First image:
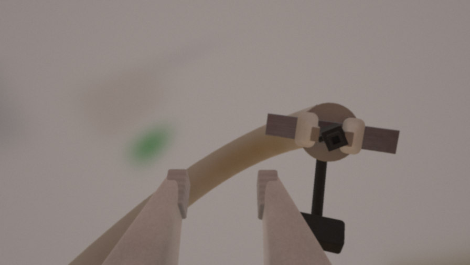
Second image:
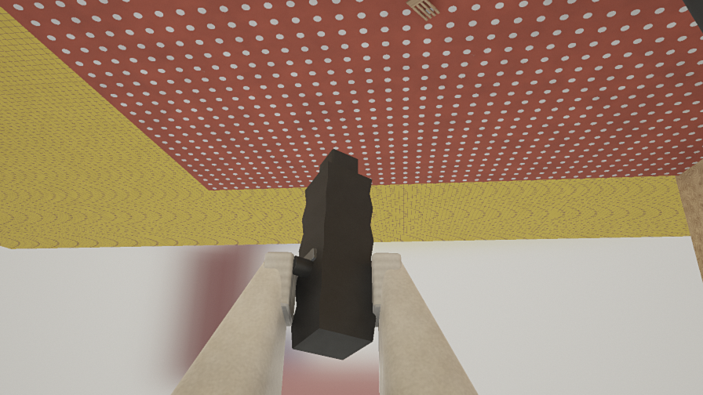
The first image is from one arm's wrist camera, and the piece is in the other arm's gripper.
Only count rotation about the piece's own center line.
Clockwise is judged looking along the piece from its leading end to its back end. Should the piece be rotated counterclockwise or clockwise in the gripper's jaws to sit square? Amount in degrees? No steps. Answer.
Clockwise, 31 deg
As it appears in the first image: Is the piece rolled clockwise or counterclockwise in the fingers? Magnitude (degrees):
Counterclockwise, 31 deg
